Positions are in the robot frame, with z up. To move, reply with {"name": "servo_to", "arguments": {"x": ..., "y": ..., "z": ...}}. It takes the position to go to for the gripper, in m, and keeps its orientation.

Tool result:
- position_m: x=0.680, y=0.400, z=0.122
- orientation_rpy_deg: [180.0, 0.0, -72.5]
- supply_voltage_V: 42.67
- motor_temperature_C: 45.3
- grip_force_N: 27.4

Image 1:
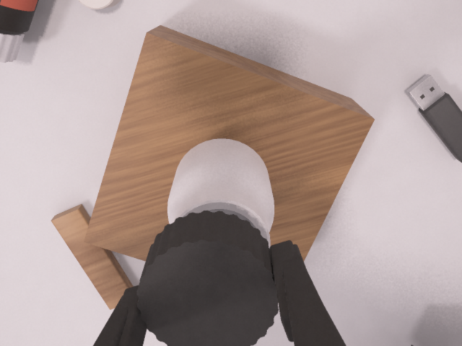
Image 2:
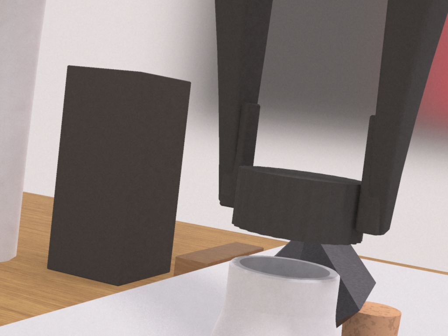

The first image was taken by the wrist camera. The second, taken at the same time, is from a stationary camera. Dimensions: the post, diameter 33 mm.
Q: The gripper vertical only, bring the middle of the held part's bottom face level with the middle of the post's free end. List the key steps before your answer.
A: Now at x=0.680, y=0.400, z=0.122
Move by x=0.000, y=0.000, z=-0.011
x: 0.680 + 0.000 = 0.680
y: 0.400 + 0.000 = 0.400
z: 0.122 - 0.011 = 0.111
So: {"name": "servo_to", "arguments": {"x": 0.680, "y": 0.400, "z": 0.111}}
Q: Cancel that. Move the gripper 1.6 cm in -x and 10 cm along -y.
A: {"name": "servo_to", "arguments": {"x": 0.664, "y": 0.300, "z": 0.122}}
